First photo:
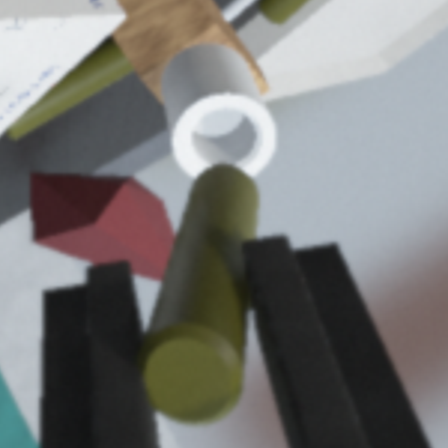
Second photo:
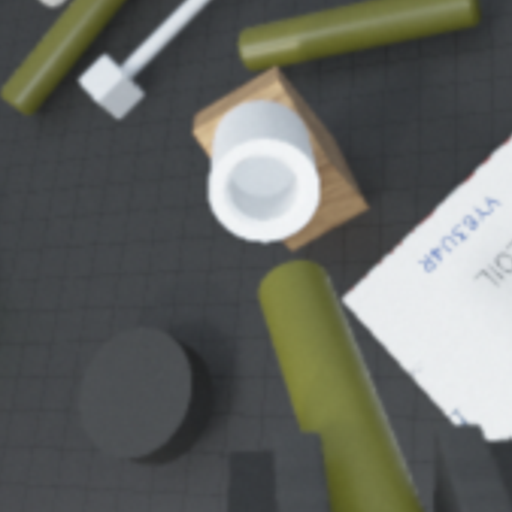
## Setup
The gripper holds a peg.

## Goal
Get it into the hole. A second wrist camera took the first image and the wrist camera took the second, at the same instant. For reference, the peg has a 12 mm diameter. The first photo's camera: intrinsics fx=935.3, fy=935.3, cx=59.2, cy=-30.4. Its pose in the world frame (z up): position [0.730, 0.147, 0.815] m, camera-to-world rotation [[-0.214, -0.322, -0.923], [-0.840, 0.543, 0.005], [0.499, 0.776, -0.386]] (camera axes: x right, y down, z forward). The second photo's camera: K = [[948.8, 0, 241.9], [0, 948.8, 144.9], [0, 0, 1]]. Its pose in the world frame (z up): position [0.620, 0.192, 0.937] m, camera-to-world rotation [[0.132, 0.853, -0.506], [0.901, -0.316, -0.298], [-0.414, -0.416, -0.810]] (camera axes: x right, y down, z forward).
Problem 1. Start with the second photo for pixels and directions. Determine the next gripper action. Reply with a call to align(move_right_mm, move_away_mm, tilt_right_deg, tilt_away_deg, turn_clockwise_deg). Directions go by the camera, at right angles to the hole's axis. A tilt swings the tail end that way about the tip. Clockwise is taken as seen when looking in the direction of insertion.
align(-3.6, -5.8, -10, -17, 0)
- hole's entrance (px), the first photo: (224, 140)
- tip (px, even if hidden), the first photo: (225, 194)
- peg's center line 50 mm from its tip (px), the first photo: (198, 327)
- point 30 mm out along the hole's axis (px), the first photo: (253, 227)
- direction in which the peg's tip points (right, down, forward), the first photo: [0.24, -0.10, 0.97]
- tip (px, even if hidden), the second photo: (292, 283)
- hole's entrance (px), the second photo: (264, 190)
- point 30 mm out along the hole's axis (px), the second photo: (268, 261)
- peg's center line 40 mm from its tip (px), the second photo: (366, 488)
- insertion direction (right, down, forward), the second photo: [0.00, -0.33, 0.94]
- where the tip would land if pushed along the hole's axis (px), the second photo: (285, 216)
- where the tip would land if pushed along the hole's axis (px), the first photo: (202, 119)
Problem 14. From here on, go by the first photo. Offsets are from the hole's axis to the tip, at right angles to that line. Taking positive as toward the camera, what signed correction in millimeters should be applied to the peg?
-6.1 mm
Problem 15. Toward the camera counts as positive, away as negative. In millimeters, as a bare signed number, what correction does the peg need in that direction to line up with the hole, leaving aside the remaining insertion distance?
-6.1
